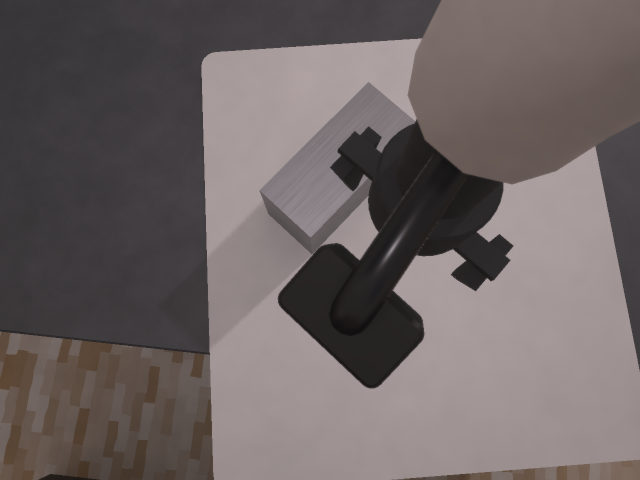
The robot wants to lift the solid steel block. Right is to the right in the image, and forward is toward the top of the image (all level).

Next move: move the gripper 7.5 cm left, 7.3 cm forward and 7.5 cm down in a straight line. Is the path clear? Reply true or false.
true
